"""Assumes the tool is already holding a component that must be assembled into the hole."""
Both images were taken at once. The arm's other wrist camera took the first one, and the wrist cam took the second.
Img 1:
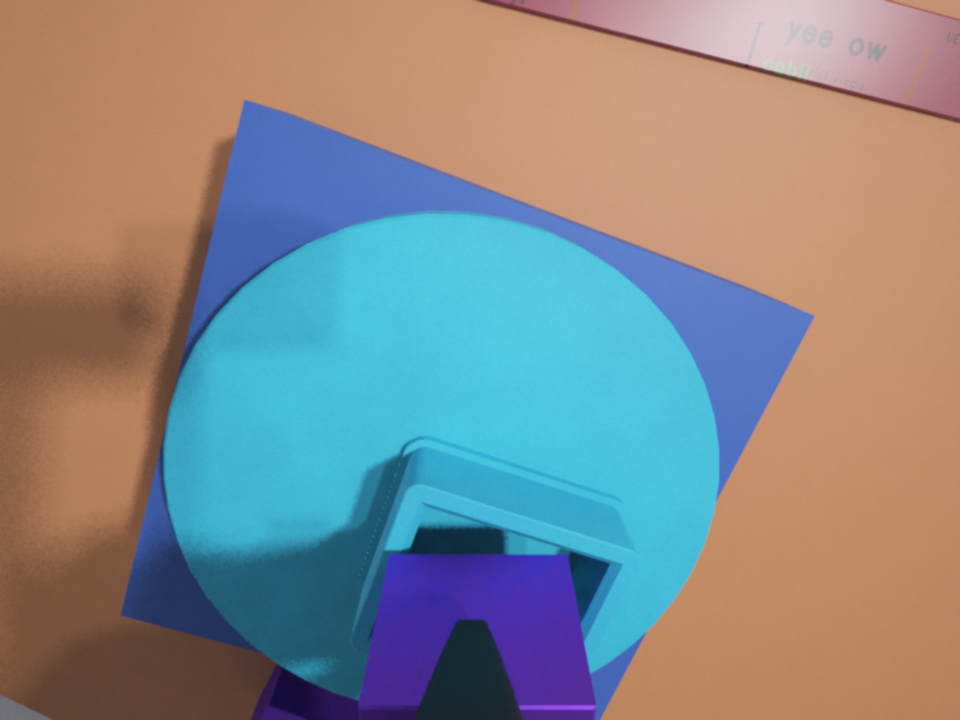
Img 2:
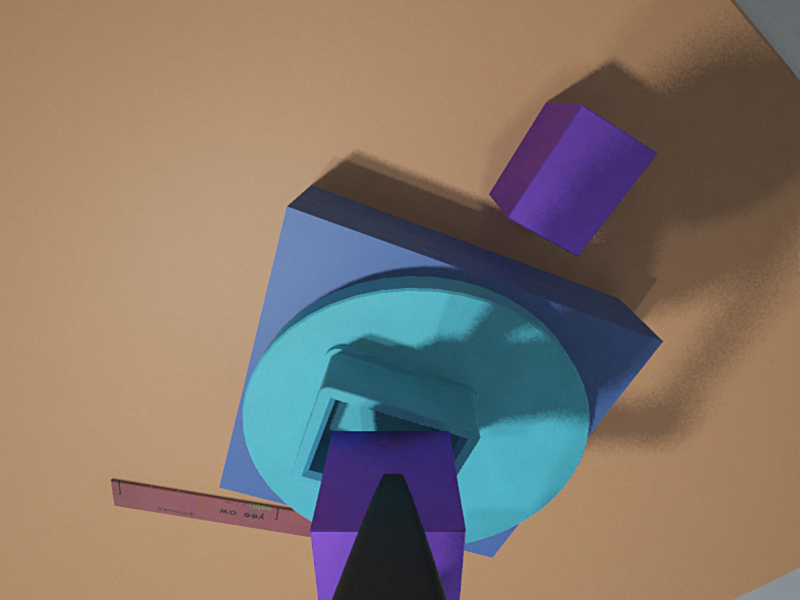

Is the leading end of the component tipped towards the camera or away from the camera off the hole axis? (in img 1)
towards
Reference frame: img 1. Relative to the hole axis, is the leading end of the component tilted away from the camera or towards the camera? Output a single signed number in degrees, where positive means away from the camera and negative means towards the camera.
-5
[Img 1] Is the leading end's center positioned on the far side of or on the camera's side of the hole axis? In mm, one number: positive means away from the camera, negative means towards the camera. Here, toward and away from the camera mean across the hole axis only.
-1
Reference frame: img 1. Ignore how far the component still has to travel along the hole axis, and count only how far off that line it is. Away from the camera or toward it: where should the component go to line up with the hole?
Away from it
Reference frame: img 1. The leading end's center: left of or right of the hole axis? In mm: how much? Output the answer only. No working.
4 mm left
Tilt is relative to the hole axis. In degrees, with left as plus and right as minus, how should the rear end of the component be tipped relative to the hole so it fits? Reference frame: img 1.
-2°
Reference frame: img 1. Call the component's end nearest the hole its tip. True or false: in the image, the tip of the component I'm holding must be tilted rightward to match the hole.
False
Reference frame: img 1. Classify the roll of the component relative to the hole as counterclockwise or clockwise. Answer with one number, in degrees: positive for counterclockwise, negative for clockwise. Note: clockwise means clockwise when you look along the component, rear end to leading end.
20
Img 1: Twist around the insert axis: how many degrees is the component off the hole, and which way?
20°, counterclockwise
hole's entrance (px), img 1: (493, 603)
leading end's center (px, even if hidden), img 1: (478, 605)
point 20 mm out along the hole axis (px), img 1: (497, 666)
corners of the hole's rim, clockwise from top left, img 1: (425, 511), (612, 568), (553, 686), (376, 637)
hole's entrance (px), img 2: (381, 458)
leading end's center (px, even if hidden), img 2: (391, 464)
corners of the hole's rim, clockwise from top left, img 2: (334, 403), (461, 440), (422, 505), (307, 474)
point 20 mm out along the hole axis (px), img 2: (377, 506)
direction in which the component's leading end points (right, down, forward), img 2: [0.00, -0.37, 0.93]
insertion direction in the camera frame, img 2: [0.03, -0.45, 0.89]
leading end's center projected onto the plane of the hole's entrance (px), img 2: (391, 460)
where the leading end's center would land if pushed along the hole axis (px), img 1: (478, 600)
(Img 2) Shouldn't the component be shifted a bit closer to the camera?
Yes
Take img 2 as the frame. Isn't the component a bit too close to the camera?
No
